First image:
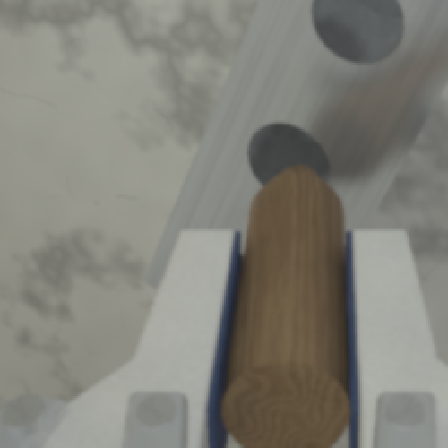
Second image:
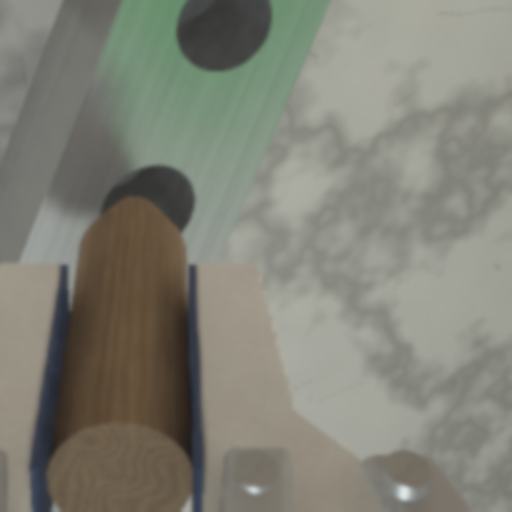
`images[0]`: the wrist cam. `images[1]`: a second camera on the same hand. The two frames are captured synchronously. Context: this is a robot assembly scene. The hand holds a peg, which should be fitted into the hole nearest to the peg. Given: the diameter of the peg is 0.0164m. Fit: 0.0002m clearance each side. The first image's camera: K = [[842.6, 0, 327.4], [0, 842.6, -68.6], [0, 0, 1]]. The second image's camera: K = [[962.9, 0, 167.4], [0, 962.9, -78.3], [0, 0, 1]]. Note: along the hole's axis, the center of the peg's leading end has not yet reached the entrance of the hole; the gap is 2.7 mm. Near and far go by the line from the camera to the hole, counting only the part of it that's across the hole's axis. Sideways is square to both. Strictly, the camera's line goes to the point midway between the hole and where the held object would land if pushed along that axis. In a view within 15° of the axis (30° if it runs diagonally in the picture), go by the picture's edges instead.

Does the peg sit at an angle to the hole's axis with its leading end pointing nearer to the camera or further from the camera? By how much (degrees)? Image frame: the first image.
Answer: further, 11°
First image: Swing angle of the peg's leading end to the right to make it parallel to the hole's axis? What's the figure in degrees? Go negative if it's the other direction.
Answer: 17
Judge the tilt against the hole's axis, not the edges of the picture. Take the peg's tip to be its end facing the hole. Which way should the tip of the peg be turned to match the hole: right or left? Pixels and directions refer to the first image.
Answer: Right
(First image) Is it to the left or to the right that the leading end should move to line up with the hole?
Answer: left
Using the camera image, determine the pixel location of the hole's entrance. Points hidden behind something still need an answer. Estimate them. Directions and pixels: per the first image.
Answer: (288, 162)
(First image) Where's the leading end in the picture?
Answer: (298, 181)
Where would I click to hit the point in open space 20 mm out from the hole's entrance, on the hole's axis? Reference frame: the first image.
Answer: (241, 227)
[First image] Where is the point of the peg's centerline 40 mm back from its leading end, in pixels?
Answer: (289, 352)
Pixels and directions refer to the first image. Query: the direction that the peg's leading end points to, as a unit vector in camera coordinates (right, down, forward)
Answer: [0.00, -0.31, 0.95]
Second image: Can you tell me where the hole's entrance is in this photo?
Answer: (148, 210)
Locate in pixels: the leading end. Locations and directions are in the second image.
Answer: (134, 215)
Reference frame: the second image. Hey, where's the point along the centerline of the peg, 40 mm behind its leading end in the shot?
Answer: (124, 412)
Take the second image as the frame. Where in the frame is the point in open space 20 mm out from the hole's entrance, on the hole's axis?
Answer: (193, 285)
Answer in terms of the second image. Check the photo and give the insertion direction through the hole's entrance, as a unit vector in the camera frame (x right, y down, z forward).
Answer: [-0.35, -0.29, 0.89]
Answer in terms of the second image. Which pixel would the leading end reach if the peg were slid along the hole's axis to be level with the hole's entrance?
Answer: (129, 206)
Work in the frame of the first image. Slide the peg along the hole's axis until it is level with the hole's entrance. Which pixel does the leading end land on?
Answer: (304, 173)
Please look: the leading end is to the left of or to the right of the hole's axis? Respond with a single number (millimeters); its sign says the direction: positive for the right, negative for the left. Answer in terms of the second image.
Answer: -2
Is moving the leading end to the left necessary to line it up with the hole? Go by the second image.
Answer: no
